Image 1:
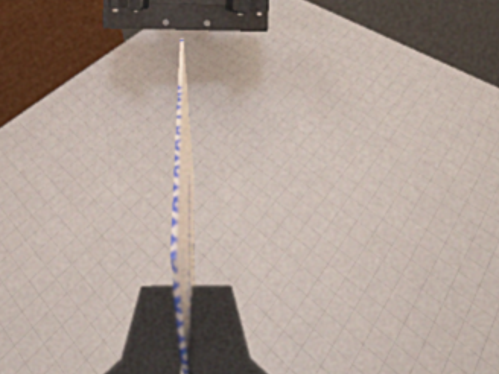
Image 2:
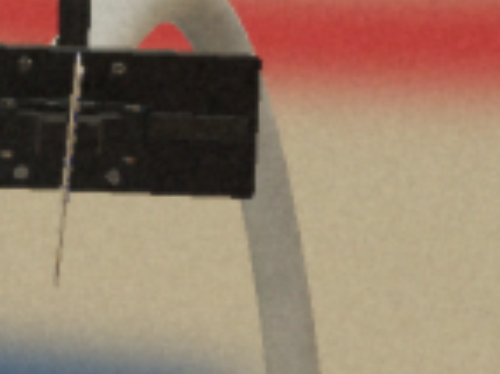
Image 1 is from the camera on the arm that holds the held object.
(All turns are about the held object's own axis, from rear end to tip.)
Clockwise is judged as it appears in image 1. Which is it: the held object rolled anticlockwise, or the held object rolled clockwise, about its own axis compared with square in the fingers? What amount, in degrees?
4.2 degrees anticlockwise
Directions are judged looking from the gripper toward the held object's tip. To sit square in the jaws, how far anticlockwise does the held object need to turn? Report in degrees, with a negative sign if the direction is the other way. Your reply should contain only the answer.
-4.2
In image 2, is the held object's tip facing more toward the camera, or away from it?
Toward
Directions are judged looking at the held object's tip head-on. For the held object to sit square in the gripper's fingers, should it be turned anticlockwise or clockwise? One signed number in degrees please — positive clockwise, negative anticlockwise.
-4.2
